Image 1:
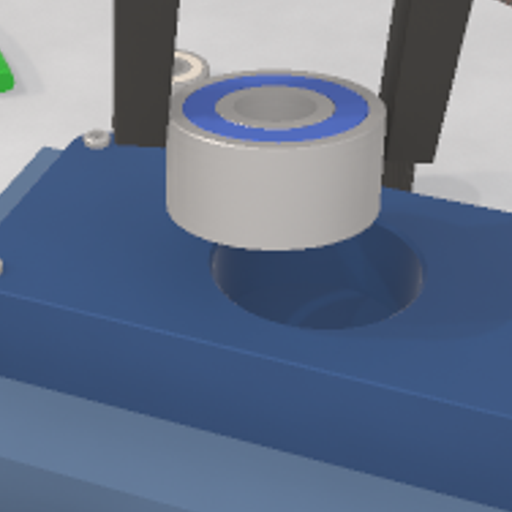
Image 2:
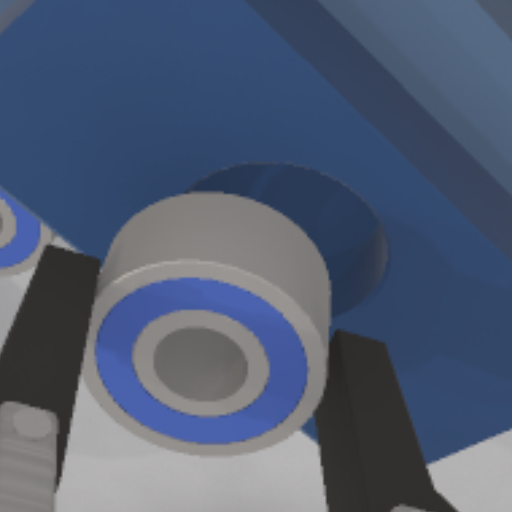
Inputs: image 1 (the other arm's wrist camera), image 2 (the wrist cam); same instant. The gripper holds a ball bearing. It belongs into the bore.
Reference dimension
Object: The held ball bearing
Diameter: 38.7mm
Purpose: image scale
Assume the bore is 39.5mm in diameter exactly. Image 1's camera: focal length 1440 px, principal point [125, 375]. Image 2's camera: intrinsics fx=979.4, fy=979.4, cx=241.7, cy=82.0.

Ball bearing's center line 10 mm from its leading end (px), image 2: [208, 328]
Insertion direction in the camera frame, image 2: [0.15, -0.55, 0.82]
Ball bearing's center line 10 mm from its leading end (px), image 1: [273, 151]
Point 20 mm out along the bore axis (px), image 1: [325, 172]
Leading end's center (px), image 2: [216, 289]

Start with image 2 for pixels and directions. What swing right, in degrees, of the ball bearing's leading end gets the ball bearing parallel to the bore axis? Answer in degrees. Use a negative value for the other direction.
1
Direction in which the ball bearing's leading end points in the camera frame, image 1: [0.03, 0.85, 0.52]
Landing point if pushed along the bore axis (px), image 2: [229, 233]

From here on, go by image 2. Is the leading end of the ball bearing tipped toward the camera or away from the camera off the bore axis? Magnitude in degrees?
8° away
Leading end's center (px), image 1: [272, 203]
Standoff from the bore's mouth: 14 mm
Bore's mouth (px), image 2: [277, 251]

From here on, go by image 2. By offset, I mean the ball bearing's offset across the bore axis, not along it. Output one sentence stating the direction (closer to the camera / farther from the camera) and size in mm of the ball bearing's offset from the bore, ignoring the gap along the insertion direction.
The ball bearing is 2 mm closer to the camera.

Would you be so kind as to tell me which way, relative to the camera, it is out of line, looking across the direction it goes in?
Toward the camera
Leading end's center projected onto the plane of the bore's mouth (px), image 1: [268, 265]
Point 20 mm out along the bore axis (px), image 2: [262, 334]
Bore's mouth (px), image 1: [317, 263]

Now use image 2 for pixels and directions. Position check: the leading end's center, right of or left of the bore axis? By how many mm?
9 mm left

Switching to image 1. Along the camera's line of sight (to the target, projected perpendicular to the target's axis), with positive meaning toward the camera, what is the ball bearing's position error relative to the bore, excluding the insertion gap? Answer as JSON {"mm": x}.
{"mm": 2}

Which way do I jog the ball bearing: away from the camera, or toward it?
away
